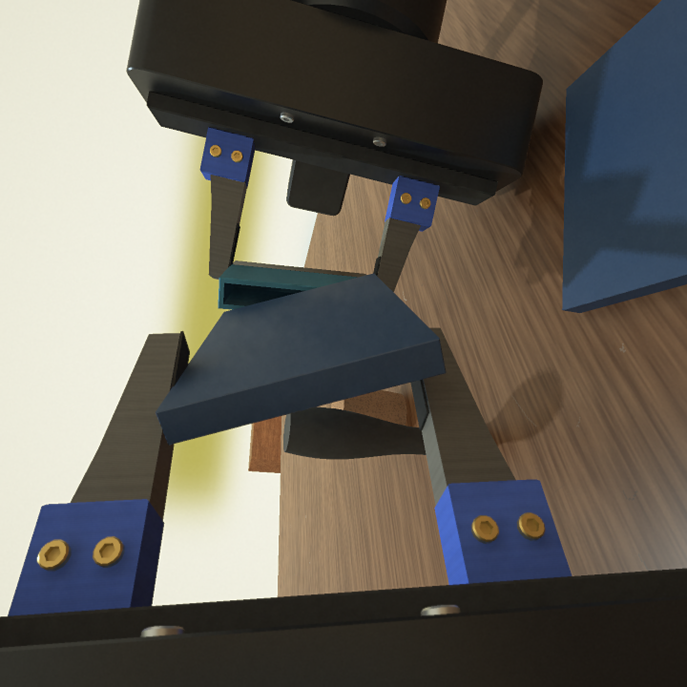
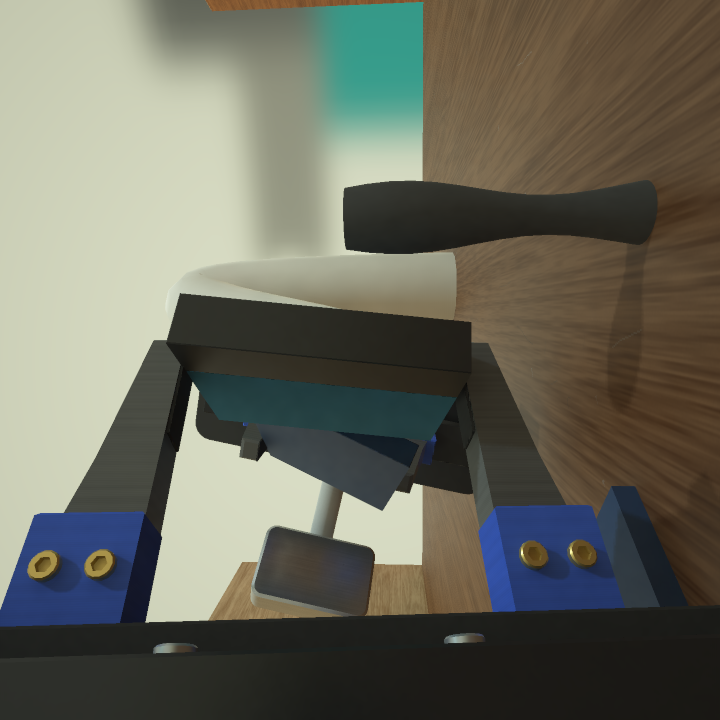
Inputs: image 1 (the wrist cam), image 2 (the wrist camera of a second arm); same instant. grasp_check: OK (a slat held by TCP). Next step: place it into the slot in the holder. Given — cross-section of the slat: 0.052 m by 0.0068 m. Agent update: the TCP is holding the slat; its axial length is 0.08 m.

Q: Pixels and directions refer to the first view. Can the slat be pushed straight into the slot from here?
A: No. Turn the slat 20.3° clockwise, as seen from its back end. Then slide it straight in.
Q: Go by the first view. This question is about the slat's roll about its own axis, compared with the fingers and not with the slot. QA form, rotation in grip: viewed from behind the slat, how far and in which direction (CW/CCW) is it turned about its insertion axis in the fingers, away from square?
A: 13.9° CCW
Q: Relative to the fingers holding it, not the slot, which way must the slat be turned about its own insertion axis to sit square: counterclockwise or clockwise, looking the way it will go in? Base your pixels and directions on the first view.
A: Clockwise
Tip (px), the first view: (301, 302)
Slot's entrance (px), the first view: (301, 300)
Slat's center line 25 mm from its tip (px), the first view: (302, 319)
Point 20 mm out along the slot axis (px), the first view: (302, 314)
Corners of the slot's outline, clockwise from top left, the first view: (224, 282), (378, 297), (375, 318), (223, 304)
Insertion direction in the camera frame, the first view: [-0.09, -0.29, 0.95]
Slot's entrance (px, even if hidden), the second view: (327, 411)
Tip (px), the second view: (327, 414)
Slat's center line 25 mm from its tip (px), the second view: (328, 439)
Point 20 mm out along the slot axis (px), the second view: (328, 432)
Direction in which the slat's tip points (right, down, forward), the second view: [0.05, -0.41, -0.91]
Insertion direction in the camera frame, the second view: [0.04, -0.41, -0.91]
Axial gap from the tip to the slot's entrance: 2.4 mm
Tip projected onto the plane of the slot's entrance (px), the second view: (327, 411)
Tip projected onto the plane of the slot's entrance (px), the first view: (301, 300)
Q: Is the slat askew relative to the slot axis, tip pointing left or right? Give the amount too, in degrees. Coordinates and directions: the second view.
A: 0.6° right
